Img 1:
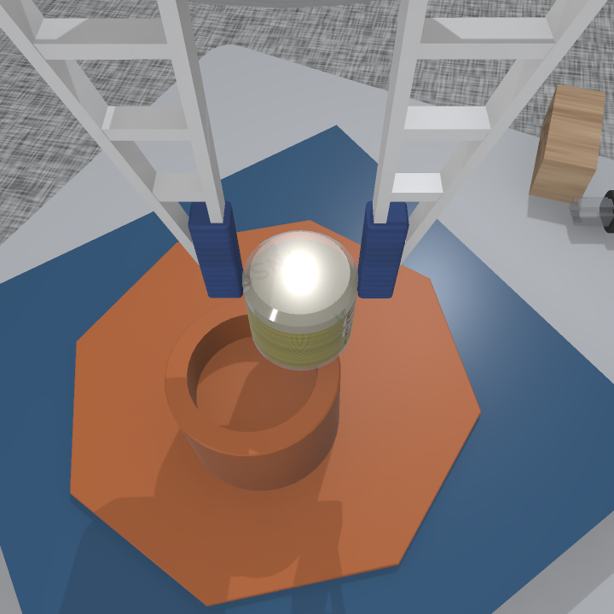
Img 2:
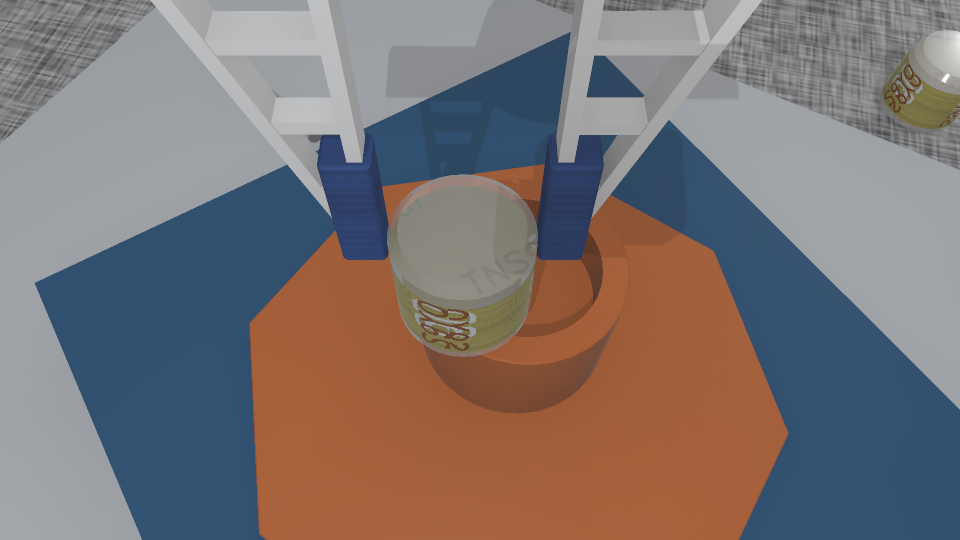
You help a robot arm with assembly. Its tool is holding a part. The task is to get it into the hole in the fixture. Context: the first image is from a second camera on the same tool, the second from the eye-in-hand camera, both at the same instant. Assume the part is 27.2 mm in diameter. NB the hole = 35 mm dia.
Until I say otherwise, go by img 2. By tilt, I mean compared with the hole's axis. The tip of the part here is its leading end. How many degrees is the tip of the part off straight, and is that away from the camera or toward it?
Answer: 1.7°, toward the camera
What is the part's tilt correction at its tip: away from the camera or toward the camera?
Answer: The tip needs 1.7° away from the camera.
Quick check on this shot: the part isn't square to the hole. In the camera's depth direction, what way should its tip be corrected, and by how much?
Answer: Away from the camera, 1.7°
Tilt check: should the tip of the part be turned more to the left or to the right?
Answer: left
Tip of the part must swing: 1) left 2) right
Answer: 1
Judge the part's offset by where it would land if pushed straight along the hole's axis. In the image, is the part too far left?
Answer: Yes
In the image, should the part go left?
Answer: No
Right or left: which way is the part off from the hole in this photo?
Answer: It's off to the left.
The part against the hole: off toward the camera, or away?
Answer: toward the camera
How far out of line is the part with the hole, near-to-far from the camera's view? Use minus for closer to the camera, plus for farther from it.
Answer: -12.2 mm
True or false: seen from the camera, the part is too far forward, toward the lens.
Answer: True
